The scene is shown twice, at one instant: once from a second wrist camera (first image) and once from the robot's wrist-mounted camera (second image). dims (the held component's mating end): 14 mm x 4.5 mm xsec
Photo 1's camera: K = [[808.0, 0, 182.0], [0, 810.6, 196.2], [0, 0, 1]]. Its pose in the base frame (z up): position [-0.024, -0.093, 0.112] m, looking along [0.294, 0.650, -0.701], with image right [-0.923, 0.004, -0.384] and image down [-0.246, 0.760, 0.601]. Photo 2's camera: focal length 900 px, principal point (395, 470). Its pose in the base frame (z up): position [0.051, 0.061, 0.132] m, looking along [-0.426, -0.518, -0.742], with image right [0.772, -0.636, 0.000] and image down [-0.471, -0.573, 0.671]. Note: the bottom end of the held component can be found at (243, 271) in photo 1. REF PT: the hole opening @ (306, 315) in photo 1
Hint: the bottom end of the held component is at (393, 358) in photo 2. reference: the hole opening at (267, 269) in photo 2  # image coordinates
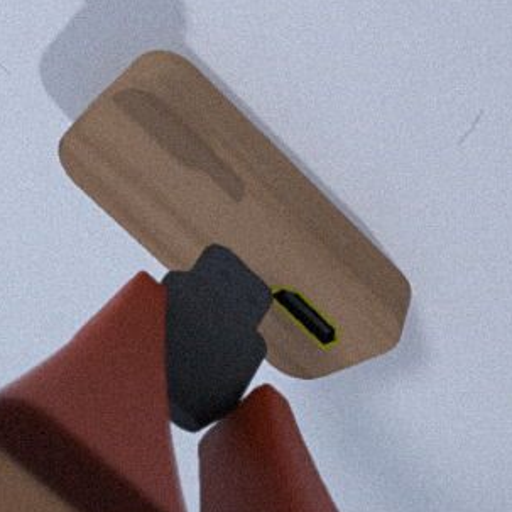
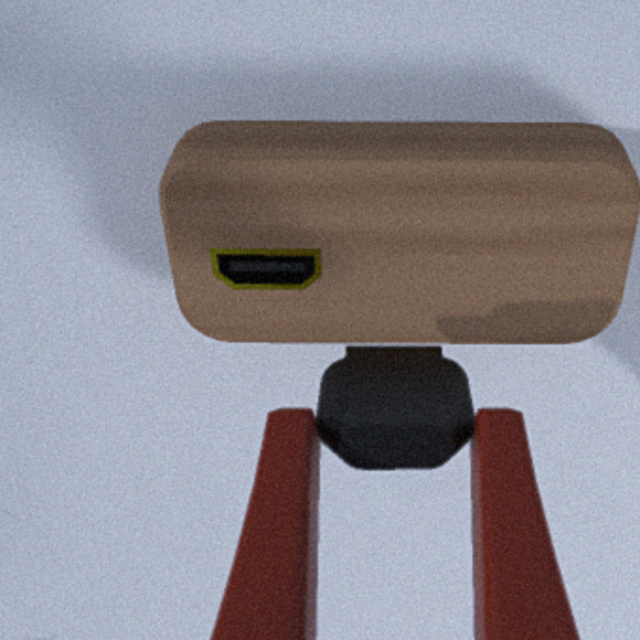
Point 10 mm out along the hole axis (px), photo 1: (291, 355)
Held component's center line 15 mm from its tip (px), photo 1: (199, 341)
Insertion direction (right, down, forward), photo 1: [0.38, -0.60, 0.70]
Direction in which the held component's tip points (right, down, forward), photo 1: [0.50, -0.66, 0.56]
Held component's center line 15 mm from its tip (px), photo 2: (395, 405)
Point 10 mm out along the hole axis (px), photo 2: (259, 305)
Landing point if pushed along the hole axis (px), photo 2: (393, 317)
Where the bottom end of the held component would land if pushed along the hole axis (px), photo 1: (264, 228)
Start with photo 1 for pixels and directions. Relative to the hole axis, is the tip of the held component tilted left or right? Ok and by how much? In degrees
6° right
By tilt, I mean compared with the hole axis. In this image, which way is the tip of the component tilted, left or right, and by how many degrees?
Right, 6 degrees
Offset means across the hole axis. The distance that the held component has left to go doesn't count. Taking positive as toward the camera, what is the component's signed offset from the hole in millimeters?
+16.3 mm
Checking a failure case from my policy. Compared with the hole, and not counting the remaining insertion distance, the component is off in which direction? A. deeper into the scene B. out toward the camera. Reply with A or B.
B
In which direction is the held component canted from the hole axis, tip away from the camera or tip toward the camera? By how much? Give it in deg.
9° toward
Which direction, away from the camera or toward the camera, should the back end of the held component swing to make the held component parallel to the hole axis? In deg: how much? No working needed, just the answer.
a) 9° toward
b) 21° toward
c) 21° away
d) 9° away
a
